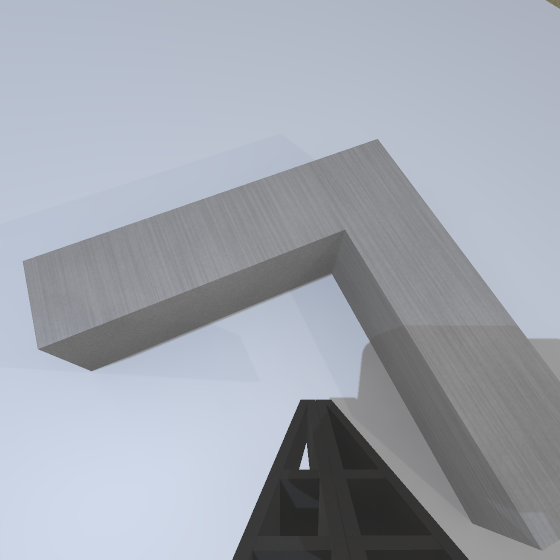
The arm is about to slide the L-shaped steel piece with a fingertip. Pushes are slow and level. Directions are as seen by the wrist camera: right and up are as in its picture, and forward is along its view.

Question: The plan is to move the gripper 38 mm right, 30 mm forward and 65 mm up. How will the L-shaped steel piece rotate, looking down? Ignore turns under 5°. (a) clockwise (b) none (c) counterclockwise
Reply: c

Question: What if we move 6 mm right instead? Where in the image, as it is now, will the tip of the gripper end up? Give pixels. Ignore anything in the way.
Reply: (337, 420)
